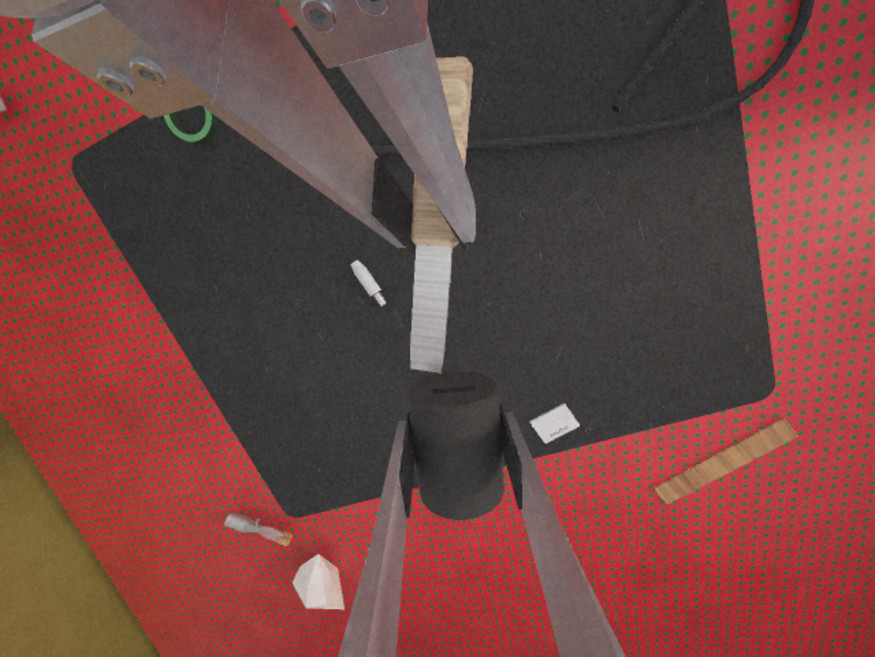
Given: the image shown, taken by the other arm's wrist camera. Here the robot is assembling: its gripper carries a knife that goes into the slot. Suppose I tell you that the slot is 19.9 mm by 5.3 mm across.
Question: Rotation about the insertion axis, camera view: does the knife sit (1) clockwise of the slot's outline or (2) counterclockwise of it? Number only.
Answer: 1
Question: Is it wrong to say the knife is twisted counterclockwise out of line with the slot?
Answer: Yes
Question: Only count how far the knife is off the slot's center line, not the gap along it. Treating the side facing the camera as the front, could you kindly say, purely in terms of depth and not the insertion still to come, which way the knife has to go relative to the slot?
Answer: Toward the front
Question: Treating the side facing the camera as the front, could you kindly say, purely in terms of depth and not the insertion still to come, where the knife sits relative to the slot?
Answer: Behind it
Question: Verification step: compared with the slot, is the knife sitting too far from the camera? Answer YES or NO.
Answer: YES
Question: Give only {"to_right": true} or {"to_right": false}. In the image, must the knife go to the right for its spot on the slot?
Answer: {"to_right": true}
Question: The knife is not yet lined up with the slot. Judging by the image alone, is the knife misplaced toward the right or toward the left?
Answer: Toward the left
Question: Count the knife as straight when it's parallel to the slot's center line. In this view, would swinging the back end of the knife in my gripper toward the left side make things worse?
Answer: No
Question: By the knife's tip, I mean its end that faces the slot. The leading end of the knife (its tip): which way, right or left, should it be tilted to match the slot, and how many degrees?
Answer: Right, 9.5°
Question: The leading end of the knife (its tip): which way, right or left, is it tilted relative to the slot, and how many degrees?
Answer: Left, 9.5°
